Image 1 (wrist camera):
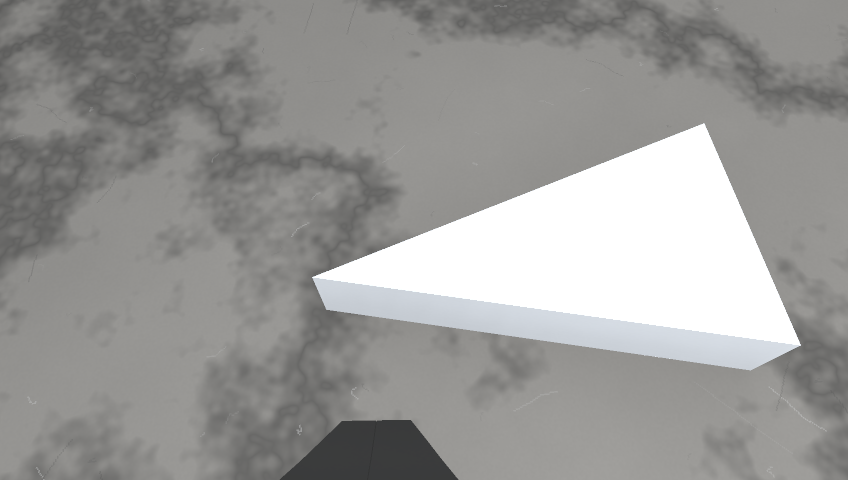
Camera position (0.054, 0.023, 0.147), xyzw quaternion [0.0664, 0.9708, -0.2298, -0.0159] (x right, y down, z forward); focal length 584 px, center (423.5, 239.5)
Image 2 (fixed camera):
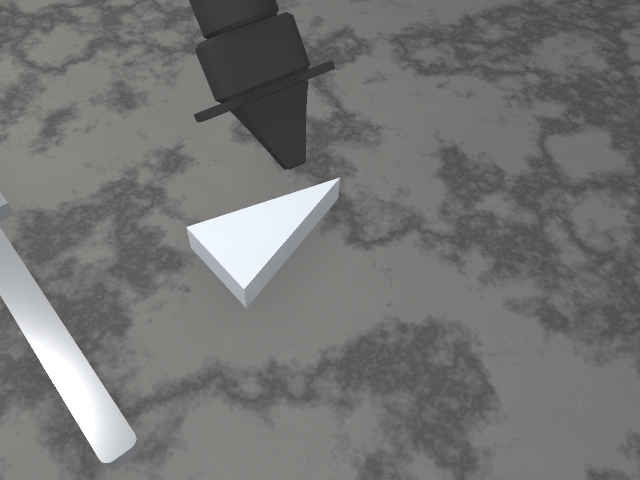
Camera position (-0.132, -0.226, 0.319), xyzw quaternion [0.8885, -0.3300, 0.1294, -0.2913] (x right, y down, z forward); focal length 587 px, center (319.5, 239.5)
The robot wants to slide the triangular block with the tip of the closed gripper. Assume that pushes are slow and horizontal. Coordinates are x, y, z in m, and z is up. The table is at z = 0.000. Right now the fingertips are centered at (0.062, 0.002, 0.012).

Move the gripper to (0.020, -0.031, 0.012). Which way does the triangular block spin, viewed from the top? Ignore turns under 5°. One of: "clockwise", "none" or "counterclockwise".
clockwise
